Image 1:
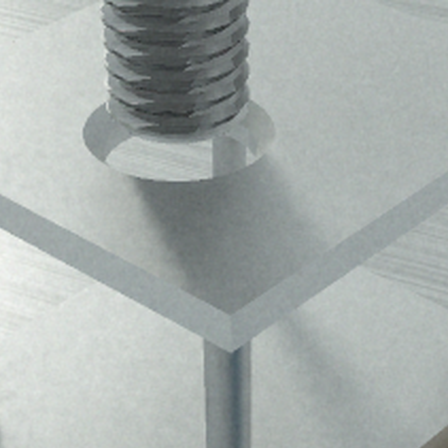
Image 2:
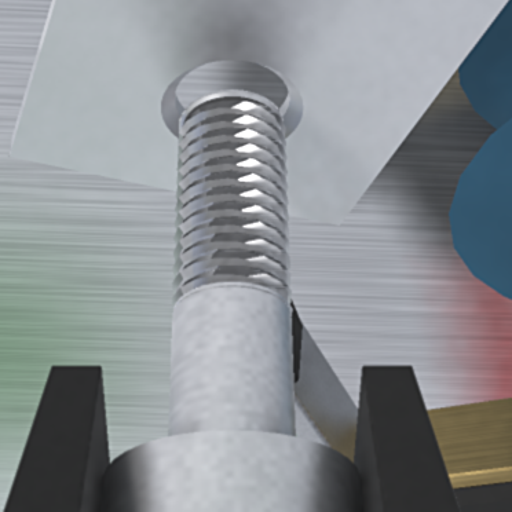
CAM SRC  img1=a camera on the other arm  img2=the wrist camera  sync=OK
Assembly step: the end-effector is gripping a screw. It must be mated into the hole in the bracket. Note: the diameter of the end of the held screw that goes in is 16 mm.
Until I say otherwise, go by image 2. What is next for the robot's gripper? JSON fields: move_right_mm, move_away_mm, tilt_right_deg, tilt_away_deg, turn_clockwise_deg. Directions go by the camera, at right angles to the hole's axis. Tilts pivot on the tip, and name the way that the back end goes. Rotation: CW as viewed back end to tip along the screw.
{"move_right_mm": 0.0, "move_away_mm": 0.0, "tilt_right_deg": 0, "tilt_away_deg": 0, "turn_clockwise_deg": 0}

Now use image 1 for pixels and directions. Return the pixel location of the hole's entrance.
(179, 130)

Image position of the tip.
(178, 110)

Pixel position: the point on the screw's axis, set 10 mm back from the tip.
(174, 21)

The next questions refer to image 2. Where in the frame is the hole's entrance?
(232, 110)

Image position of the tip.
(232, 122)

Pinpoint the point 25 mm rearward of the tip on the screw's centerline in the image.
(231, 263)

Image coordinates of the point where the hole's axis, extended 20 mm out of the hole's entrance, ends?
(232, 218)

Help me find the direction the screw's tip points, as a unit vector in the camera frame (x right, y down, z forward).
[0.00, -0.81, 0.59]

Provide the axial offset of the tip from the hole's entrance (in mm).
2

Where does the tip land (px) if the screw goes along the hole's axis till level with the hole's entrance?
(232, 110)

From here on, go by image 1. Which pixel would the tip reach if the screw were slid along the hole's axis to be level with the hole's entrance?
(179, 130)

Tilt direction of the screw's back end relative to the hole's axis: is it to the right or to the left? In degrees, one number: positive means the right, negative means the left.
-0.2
